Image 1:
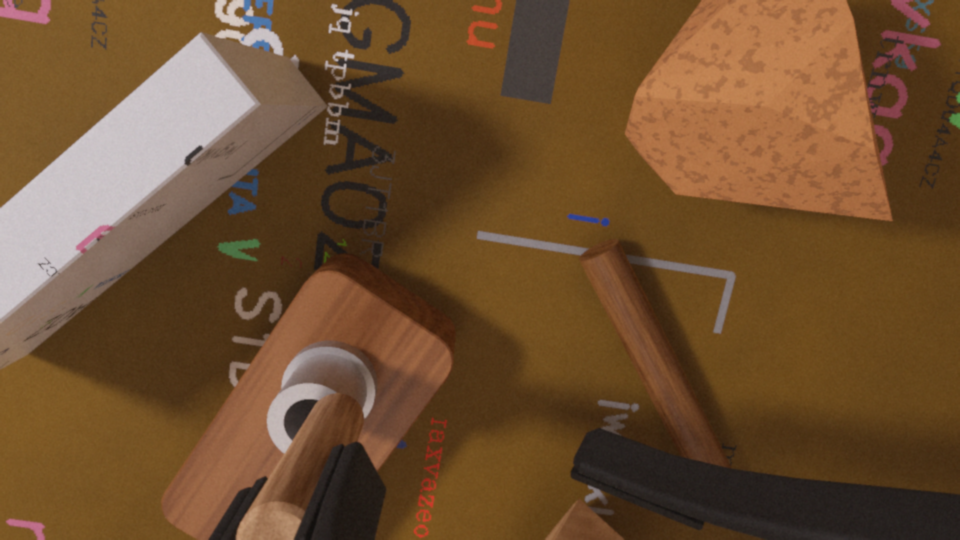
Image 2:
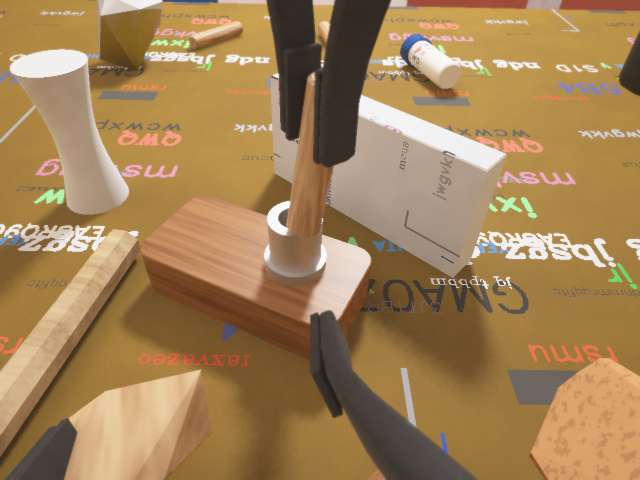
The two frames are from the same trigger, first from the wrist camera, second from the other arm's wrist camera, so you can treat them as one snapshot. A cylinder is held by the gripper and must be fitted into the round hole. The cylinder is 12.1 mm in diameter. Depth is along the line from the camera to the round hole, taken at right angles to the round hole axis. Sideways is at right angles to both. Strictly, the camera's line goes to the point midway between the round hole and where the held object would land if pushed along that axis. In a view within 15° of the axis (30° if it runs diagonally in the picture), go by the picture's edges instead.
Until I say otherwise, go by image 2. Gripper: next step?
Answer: Tilt the cylinder's tail end 7 deg to the left, pivoting on its tip. Move the cylinder 2.9 mm to the left and 6.4 mm away from the viewer. Then slide it straight in.
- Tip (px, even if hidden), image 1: [338, 417]
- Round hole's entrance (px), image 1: [310, 423]
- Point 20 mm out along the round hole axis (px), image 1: [286, 469]
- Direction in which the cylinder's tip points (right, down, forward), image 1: [-0.05, -0.11, 0.99]
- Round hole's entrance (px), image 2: [295, 217]
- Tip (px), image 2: [303, 227]
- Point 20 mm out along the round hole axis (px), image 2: [294, 172]
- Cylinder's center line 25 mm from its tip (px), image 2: [313, 170]
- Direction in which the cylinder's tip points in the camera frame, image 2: [-0.15, 0.72, 0.68]
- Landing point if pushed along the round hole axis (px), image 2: [303, 229]
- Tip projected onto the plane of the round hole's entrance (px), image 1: [339, 415]
